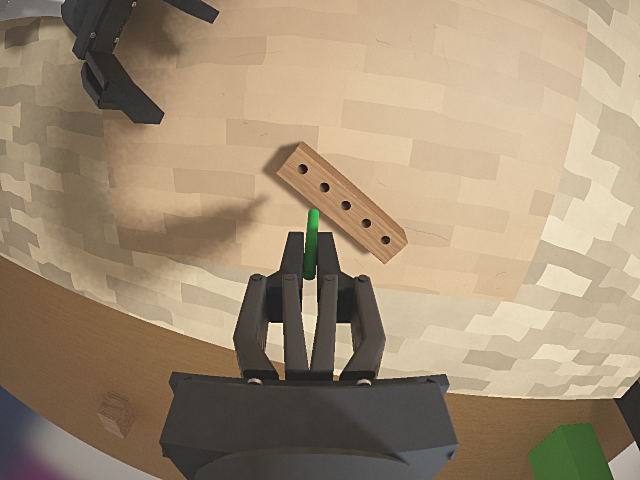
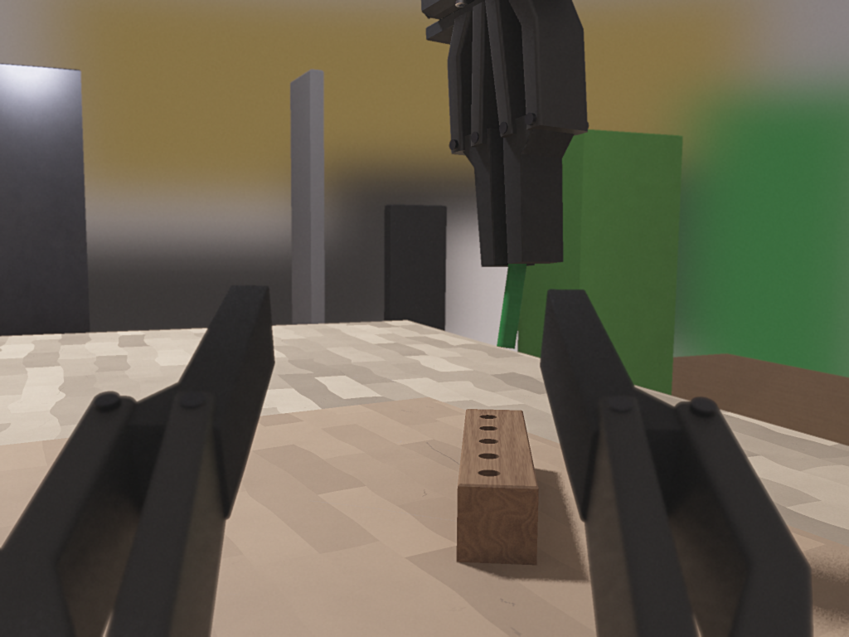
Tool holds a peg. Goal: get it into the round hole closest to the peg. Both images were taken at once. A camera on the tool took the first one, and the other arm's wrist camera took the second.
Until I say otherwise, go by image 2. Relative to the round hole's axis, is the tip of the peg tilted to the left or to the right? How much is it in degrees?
left, 7°
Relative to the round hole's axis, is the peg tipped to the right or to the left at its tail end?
right
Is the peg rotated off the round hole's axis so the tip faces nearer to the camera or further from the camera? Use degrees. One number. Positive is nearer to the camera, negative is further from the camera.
11
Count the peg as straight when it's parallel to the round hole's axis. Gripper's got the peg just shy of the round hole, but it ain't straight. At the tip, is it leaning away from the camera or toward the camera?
Toward
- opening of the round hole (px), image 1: (324,187)
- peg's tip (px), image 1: (313,213)
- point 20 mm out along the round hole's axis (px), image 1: (322,195)
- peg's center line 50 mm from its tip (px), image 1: (309,263)
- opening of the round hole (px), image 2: (488,456)
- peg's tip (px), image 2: (505,347)
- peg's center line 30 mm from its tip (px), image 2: (516,273)
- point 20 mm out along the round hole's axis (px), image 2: (489,407)
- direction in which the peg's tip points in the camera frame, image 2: [-0.15, 0.99, -0.08]
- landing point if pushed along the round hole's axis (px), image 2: (503,456)
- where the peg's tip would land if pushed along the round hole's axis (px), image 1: (320,192)
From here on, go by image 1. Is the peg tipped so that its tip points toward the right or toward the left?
Its tip points toward the left.
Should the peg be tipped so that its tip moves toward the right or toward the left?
Its tip should move toward the right.
